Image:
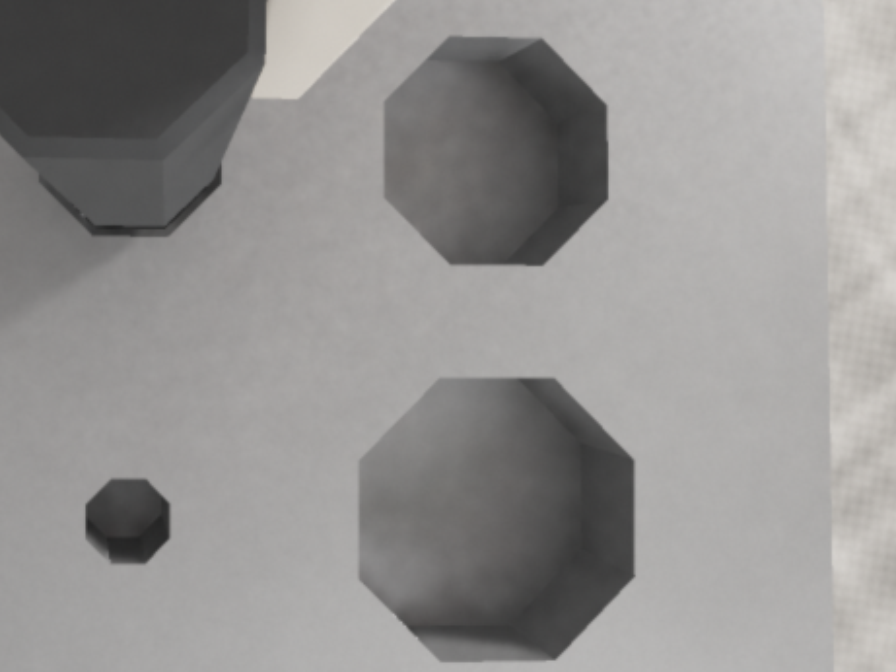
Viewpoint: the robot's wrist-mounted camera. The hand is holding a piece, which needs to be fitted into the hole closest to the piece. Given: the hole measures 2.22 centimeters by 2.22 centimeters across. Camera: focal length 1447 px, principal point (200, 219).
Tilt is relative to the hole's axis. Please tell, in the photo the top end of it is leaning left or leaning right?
left
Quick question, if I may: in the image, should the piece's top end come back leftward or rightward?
It should come back 3° rightward.
